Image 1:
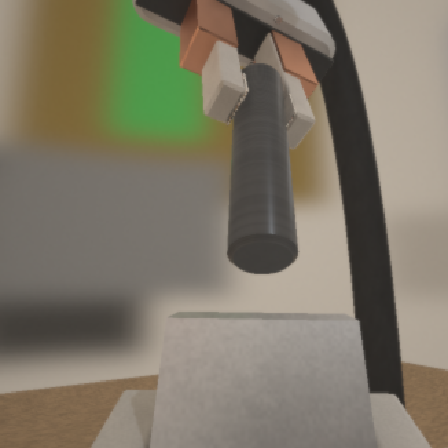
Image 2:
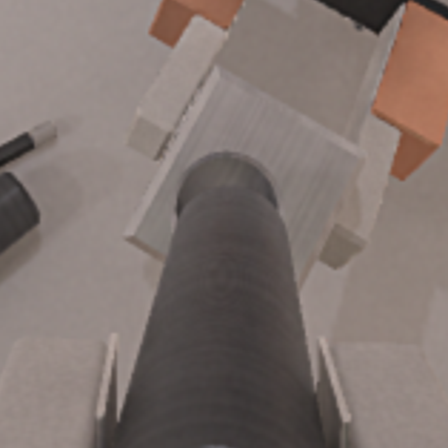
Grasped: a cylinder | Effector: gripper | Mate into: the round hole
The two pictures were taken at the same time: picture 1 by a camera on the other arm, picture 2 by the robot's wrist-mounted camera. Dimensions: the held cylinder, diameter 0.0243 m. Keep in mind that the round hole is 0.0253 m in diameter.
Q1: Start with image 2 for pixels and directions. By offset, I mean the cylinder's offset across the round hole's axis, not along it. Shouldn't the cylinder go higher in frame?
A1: Yes
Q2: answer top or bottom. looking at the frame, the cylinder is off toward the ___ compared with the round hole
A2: bottom
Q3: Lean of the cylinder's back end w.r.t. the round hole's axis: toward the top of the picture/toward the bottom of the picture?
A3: down
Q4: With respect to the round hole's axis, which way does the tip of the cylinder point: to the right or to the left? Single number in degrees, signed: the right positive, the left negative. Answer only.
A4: +3
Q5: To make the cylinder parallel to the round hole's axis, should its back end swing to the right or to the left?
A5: right
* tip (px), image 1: (262, 259)
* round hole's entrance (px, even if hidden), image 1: (267, 341)
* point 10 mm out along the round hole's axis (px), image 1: (266, 307)
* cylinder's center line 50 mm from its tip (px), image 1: (260, 156)
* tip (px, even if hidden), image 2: (230, 241)
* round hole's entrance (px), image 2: (227, 211)
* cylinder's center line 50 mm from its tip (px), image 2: (225, 341)
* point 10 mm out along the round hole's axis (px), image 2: (228, 217)
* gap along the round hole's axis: 27 mm
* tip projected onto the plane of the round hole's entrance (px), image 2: (226, 220)
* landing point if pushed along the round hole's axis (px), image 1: (263, 343)
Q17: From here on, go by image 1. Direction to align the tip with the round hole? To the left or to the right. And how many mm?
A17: right, 1 mm
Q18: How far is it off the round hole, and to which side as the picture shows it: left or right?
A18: 1 mm to the left
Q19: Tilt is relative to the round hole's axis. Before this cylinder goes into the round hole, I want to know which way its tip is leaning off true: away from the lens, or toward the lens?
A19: Toward the lens
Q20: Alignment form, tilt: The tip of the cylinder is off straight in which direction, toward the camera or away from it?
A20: The tip is off straight by 7° toward the camera.
